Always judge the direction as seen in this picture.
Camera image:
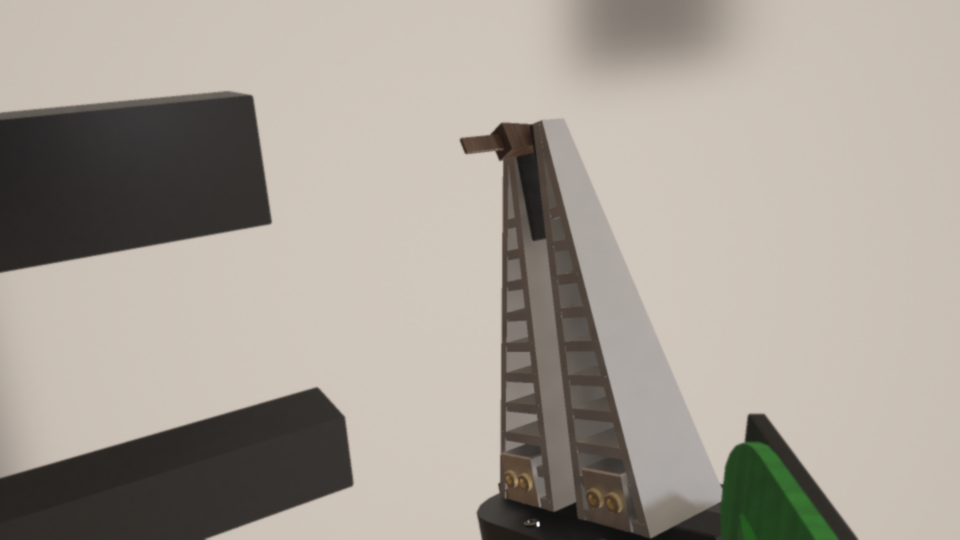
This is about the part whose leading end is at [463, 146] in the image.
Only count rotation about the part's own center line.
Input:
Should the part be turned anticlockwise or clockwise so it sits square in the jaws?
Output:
Clockwise
